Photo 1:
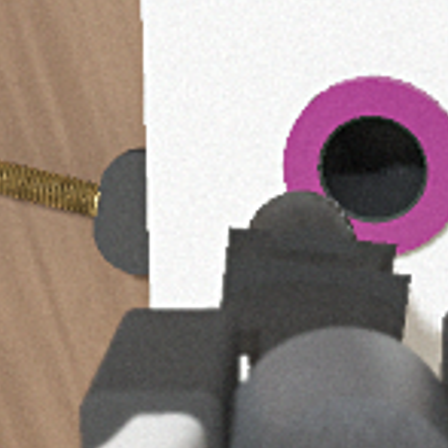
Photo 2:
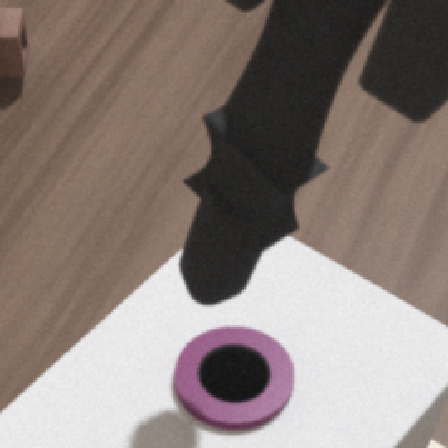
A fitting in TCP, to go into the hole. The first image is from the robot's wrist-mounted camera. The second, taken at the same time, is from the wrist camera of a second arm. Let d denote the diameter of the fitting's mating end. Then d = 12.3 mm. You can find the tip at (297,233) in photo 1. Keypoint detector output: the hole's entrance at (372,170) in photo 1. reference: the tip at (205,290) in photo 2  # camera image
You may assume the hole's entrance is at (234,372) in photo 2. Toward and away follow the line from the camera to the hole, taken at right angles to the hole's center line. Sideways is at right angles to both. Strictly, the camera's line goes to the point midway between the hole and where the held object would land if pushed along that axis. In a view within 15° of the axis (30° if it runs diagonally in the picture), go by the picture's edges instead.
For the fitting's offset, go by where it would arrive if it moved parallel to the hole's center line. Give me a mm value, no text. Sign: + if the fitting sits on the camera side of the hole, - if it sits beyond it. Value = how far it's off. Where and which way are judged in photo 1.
-4.3
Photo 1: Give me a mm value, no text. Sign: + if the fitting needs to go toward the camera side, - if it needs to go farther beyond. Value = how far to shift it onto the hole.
4.3
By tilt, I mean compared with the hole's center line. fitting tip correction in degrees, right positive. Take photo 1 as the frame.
8.9
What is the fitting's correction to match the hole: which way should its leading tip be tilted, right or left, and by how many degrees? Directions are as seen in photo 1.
Right, 8.9 degrees
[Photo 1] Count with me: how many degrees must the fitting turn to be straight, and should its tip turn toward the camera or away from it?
10.5 degrees, toward the camera.
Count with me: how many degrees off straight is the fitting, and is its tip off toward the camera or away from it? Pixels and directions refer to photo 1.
10.5 degrees, away from the camera.
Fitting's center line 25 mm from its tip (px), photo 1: (309,290)
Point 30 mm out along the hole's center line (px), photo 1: (336,245)
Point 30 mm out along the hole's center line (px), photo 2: (242,261)
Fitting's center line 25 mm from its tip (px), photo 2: (247,187)
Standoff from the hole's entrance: 20.6 mm
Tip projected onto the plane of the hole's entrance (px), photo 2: (203,364)
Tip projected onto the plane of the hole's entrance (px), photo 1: (326,183)
